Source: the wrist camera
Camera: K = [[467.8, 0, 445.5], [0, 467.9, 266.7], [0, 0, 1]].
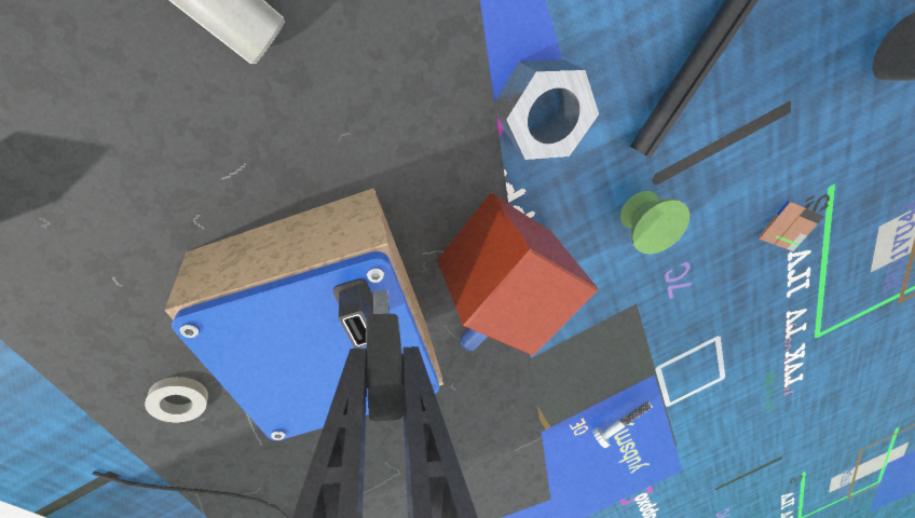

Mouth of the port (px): x=358, y=330
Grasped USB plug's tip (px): x=380, y=305
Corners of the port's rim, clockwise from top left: x=343, y=319, x=358, y=314, x=372, y=341, x=357, y=345
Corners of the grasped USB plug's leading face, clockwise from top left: x=373, y=290, x=387, y=289, x=387, y=319, x=373, y=319
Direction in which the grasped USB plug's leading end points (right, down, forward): [-0.15, -0.58, 0.80]

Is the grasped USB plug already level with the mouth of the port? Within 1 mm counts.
Yes
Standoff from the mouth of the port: 0 mm
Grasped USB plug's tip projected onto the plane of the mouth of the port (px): x=380, y=304

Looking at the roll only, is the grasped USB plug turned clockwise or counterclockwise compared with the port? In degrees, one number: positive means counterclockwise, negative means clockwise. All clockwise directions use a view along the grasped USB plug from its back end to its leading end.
-18

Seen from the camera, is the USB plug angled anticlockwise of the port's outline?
No

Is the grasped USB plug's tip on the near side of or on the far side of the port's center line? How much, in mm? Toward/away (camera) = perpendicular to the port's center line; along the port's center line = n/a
Near side, 11 mm

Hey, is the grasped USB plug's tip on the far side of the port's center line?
No

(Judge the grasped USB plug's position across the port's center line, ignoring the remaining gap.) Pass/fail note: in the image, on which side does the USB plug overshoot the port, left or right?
Right

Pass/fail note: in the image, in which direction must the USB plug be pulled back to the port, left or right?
Left
